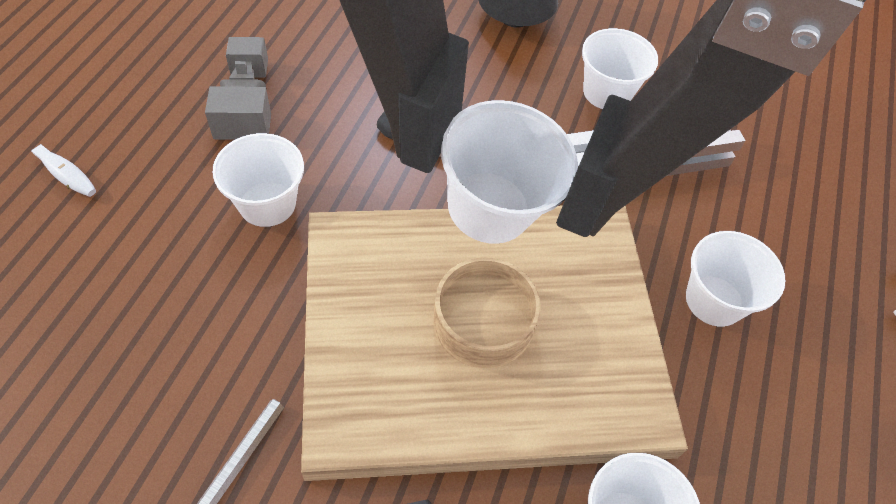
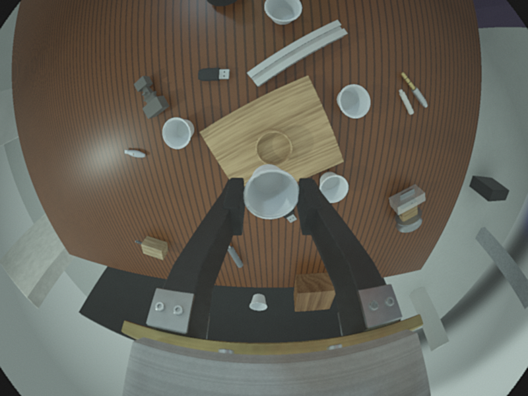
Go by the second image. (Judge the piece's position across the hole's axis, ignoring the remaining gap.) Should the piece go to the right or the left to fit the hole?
It should go to the right.
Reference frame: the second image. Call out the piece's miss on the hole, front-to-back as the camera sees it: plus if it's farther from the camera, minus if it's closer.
+7 mm
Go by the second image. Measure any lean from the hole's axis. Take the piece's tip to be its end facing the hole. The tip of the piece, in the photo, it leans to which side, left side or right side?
left
